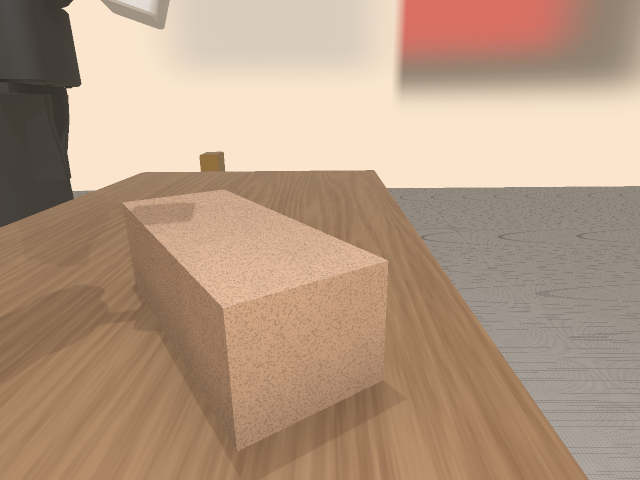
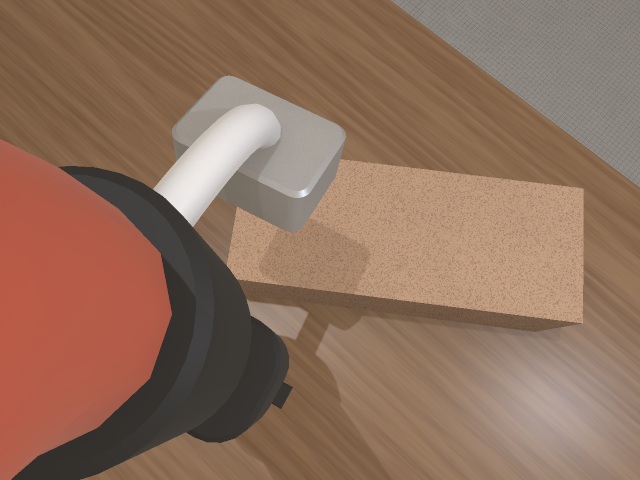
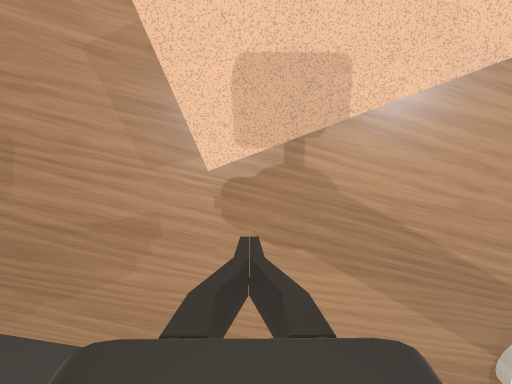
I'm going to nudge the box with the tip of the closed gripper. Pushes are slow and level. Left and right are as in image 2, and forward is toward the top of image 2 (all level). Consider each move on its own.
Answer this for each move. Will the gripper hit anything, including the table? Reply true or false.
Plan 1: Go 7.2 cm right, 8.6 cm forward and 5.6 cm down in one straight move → true
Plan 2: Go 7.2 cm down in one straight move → false
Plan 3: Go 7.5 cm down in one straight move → false
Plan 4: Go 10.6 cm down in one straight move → true
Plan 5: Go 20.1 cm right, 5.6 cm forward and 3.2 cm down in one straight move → true
